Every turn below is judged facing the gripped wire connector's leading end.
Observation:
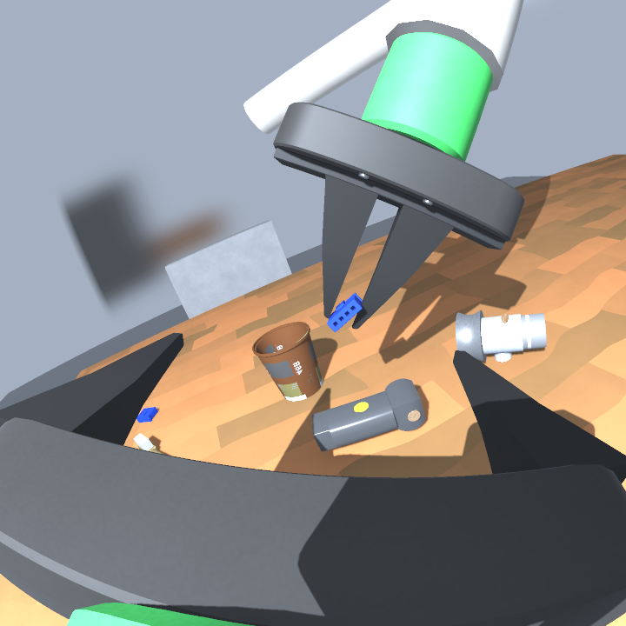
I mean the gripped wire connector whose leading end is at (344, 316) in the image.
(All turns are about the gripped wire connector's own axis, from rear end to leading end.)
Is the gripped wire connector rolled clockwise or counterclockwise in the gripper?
clockwise
